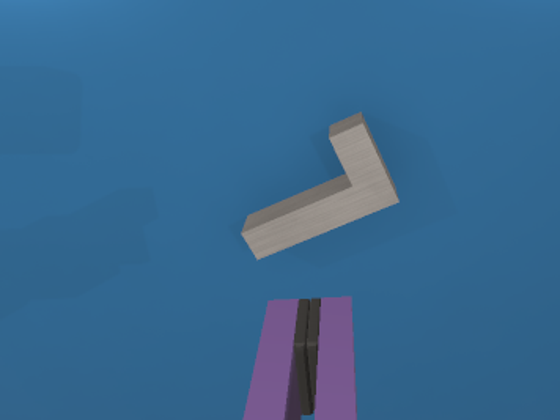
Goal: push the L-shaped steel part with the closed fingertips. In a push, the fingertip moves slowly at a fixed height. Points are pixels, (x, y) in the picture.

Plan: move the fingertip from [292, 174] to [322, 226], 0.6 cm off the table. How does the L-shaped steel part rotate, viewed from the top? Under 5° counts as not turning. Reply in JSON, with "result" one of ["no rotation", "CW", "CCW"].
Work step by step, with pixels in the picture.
In the picture, it goes mostly down.
The center of mass is at [328, 194]. Projected to the push's height, it's at [329, 190].
The push's line passes left of the center of mass.
Pushing down, left of the center of mass, turns it counterclockwise.
Answer: {"result": "CCW"}
